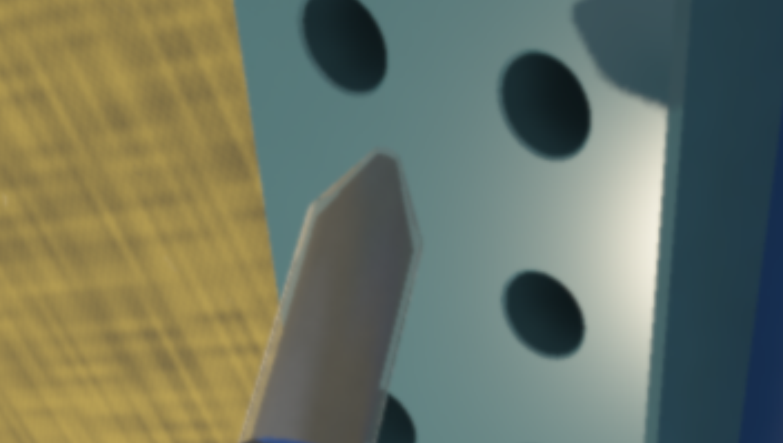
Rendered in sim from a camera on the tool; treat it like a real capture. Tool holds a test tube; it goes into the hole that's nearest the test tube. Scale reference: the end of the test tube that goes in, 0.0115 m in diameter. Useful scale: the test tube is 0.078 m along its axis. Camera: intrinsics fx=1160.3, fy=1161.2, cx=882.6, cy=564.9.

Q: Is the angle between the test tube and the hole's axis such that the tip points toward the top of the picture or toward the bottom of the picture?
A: up

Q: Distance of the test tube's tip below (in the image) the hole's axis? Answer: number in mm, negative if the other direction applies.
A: -1.9

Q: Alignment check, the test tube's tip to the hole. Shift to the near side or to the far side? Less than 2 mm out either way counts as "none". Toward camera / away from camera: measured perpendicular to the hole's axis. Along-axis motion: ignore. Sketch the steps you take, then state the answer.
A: Tip at [386, 156], hole at [544, 106]
Gap along the axis ≈ 25.8 mm
Pushed straight in, it lands at [518, 99]
Its miss has a component of 19.4 px to the far side
Scale that way ≈ 6.35 px/mm
Offset = 19.4 / 6.35 = 3.1 mm
Answer: near side

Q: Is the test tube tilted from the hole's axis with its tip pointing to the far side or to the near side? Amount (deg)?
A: far side, 1 degree
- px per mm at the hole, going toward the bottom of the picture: 8.8
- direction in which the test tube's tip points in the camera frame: [0.04, -0.92, 0.39]
